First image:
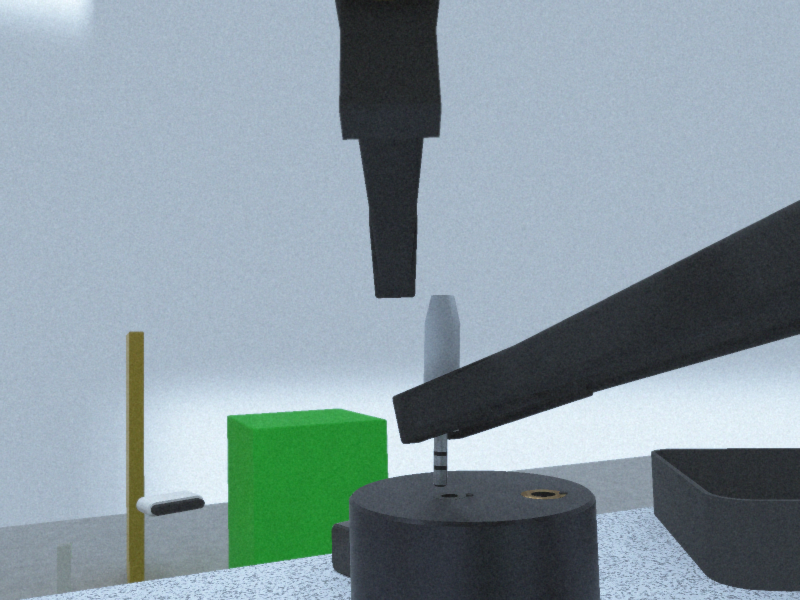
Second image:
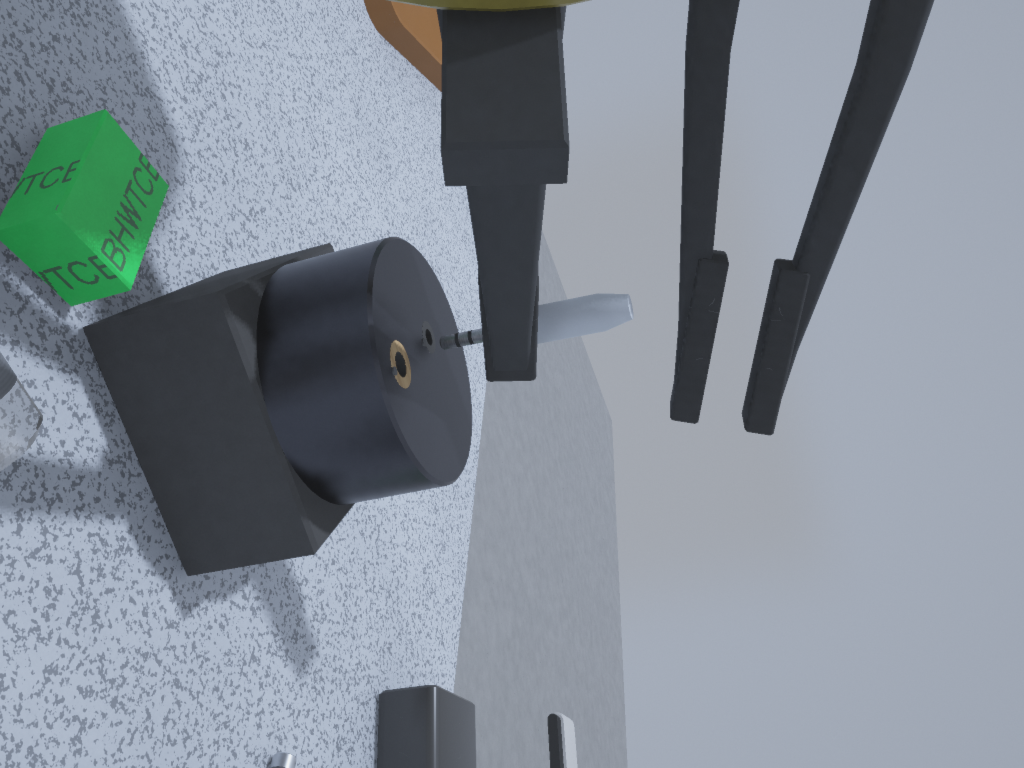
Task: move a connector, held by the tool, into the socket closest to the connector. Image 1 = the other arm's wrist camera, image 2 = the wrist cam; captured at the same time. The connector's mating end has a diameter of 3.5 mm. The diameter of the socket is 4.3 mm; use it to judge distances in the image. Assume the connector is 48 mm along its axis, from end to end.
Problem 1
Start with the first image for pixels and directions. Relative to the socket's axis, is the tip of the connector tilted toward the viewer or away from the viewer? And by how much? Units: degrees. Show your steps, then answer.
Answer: If it were straight, the connector would be seen about 79° from end-on
It's seen about 80° from end-on
Its tail end leans 80 - 79 = 1° away from the viewer, so its tip points toward the viewer
Answer: 1 degree toward
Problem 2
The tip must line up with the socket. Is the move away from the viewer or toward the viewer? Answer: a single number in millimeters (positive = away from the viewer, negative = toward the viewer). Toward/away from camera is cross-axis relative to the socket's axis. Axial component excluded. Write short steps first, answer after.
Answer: The first image: tip at [440, 486], socket at [449, 496]
The second image: tip at [441, 343], socket at [428, 337]
Let g be the gap along the axis, d the offset away from the first image's camera, and s the offset to the right in the first image
s ≈ -2.3 mm
In the first image it looks 2.4 mm out along the axis: 0.98 g + 0.21 d = 2.4
In the second image it looks 2.2 mm across the axis (down is positive): 0.98 d + 0.18 s = 2.2
Solving: g = 1.9 mm, d = 2.7 mm
Answer: -2.7
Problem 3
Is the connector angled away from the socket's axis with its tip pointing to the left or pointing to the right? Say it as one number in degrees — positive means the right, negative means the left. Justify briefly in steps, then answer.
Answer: Tip at [440, 486]
30 mm back along its center line: [441, 366]
If it were straight, that would be at [436, 366]
The difference has a component of 5.3 px to the right
At about 3.93 px/mm, that's 5.3 / 3.93 = 1.3 mm
Its tail end leans asin(1.3 / 30) = 2° that way, so its tip points to the left
Answer: -2
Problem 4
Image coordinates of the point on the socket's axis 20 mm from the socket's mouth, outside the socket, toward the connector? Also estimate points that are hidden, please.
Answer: [447, 414]
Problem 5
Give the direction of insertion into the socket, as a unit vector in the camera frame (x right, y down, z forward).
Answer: [0.03, 1.00, -0.06]
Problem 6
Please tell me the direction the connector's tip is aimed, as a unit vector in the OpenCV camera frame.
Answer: [-0.02, 1.00, -0.09]
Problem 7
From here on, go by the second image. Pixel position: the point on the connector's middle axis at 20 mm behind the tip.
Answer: [517, 328]
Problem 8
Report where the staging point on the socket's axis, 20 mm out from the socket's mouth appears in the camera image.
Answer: [505, 319]
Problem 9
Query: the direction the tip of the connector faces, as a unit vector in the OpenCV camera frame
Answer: [-0.94, 0.16, 0.28]
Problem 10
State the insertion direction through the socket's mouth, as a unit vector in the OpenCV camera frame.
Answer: [-0.95, 0.20, 0.25]
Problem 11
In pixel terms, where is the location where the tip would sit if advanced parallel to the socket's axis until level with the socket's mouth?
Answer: [434, 344]
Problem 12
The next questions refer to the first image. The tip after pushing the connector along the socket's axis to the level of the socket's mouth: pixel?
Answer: [440, 493]
